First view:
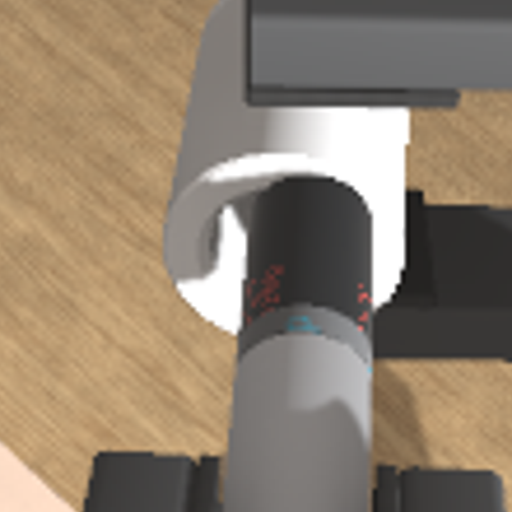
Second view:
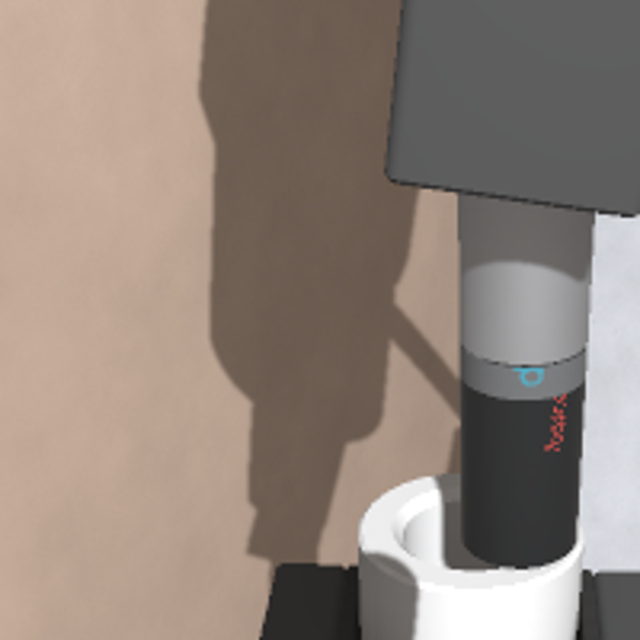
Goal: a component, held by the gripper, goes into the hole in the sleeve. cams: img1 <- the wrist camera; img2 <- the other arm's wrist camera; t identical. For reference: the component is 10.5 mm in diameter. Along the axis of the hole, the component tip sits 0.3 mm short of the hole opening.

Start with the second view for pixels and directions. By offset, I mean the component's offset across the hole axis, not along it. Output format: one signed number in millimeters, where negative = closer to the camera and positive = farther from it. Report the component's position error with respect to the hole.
-2

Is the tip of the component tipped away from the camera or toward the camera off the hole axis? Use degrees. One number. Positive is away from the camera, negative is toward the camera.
1.5

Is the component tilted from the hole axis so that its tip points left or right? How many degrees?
right, 1.3°
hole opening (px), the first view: (281, 256)
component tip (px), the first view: (310, 220)
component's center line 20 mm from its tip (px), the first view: (302, 385)
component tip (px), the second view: (519, 538)
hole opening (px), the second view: (471, 526)
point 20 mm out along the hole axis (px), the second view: (476, 323)
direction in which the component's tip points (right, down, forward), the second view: [0.00, 0.84, 0.54]
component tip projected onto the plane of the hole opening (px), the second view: (518, 541)
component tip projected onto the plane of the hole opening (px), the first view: (311, 218)
